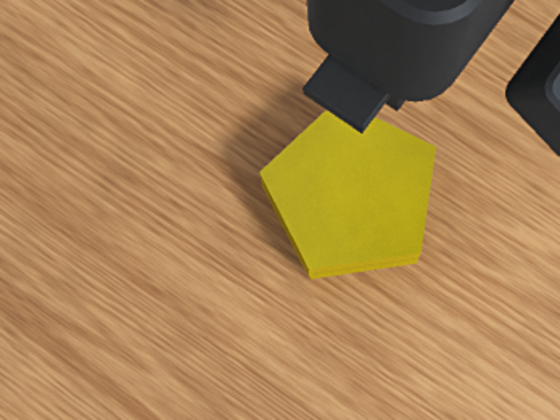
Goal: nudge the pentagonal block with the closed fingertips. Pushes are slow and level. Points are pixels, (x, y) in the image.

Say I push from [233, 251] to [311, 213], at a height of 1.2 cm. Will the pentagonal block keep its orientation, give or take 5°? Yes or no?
Yes
